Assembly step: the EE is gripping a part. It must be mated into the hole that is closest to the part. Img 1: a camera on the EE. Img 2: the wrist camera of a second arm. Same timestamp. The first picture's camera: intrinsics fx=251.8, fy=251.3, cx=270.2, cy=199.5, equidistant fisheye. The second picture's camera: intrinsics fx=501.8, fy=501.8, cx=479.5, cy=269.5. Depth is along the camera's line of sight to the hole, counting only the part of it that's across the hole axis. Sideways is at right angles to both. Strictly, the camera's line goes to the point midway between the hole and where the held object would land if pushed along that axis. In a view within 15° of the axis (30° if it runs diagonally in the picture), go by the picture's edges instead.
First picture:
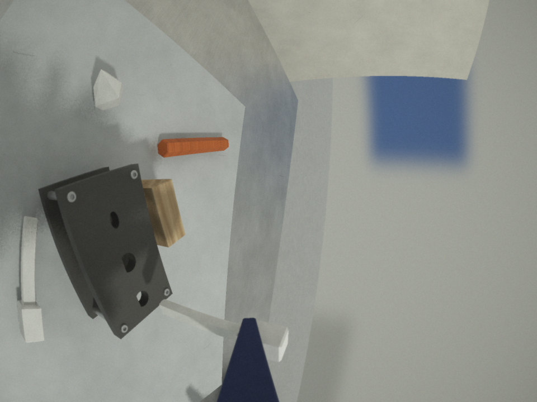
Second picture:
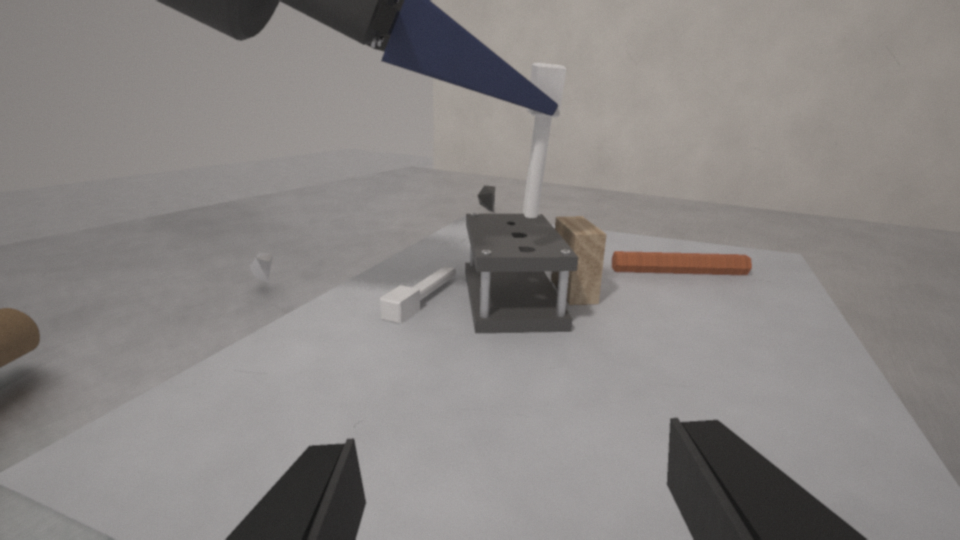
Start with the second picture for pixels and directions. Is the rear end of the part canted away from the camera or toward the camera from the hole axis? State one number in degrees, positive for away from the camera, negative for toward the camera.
-4
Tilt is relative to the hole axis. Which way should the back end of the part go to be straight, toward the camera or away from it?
Away from the camera, by 4°.
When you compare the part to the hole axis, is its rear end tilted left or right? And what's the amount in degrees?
4° right
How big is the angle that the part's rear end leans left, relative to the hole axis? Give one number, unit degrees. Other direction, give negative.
-4
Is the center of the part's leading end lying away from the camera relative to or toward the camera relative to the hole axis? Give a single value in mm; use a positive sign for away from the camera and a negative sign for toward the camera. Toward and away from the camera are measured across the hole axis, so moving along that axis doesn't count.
0
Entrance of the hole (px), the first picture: (142, 298)
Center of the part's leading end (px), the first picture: (163, 306)
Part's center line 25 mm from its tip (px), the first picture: (197, 319)
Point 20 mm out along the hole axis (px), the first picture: (163, 307)
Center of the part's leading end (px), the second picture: (528, 215)
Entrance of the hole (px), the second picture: (525, 249)
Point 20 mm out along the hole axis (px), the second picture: (527, 213)
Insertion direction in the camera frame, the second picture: [-0.02, 0.94, 0.34]
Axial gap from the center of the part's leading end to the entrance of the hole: 19 mm
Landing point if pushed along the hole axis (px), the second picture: (526, 249)
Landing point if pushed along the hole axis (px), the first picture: (143, 297)
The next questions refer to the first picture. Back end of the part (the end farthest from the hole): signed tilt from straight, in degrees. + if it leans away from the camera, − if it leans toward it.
6°
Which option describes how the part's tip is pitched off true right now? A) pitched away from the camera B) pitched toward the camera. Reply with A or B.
B
